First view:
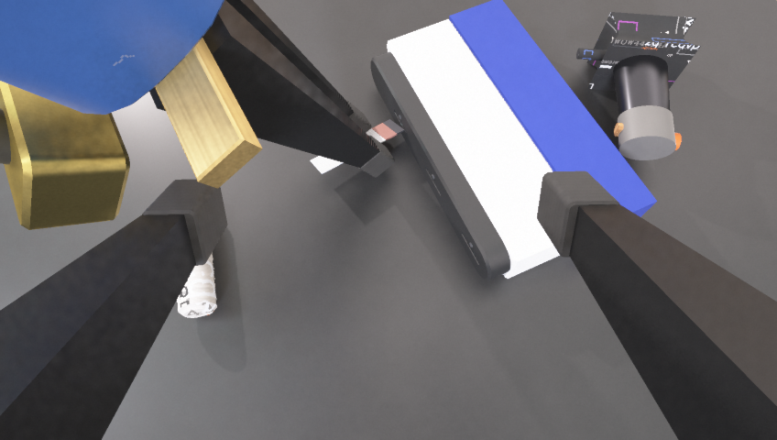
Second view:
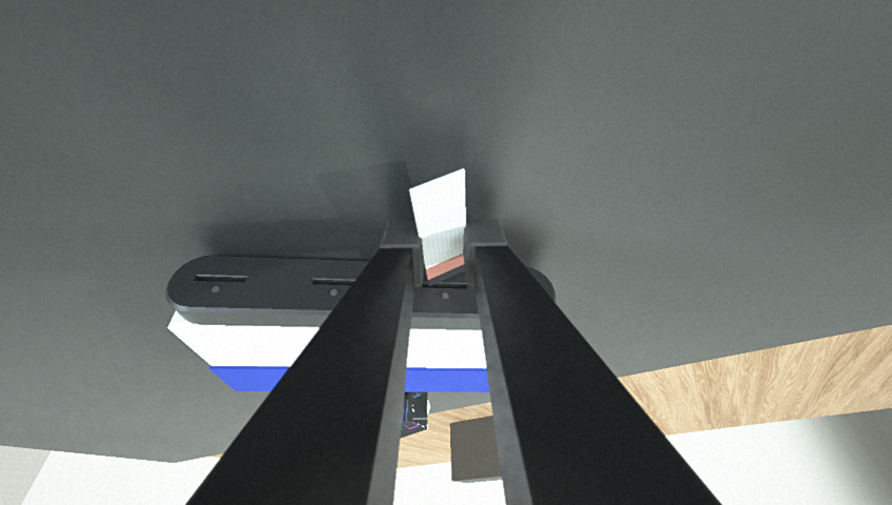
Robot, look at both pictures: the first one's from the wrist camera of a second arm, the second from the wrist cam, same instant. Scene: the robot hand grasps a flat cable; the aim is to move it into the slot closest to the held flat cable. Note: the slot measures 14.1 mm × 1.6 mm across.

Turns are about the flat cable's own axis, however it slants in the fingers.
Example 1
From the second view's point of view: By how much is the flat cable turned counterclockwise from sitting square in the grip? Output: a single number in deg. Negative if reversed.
24

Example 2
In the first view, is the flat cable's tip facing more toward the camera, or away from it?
away

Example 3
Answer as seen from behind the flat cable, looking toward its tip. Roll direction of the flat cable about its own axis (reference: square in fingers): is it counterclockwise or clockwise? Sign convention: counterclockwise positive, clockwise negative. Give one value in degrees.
24
